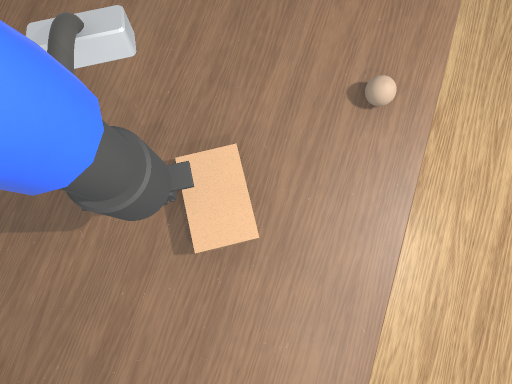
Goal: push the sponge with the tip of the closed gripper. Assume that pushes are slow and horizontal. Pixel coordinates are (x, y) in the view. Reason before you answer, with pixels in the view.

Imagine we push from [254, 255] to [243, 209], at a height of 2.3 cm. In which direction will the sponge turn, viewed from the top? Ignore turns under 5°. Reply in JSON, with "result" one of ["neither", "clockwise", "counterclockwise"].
Center of mass: [217, 199]
Looking along the push, its line passes 2.4 cm right of the center of mass.
Pushing on the right turns it counterclockwise.
Answer: {"result": "counterclockwise"}
